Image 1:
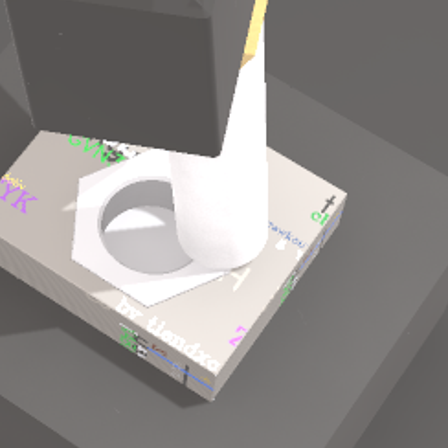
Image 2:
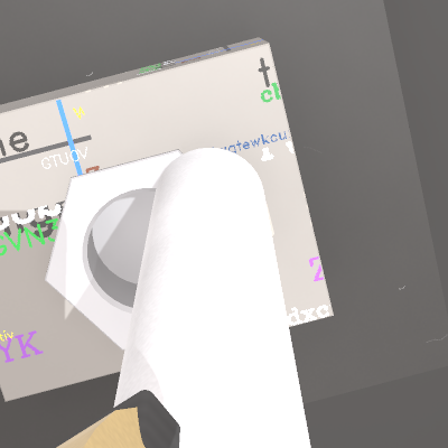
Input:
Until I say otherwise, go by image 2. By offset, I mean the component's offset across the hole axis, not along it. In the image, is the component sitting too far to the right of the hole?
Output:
Yes
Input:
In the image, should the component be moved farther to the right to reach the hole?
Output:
No
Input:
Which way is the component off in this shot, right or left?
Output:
It's off to the right.
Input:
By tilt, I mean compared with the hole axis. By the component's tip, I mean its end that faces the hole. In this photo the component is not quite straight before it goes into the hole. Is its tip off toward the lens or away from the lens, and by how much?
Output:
Toward the lens, 5°
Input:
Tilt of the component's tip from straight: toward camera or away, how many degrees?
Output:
Toward, 5°
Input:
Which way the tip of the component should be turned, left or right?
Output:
It should be turned to the left.
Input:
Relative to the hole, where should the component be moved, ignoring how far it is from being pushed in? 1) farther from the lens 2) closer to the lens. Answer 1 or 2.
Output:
1
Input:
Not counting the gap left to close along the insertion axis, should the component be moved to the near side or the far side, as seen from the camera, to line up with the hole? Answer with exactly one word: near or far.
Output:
far
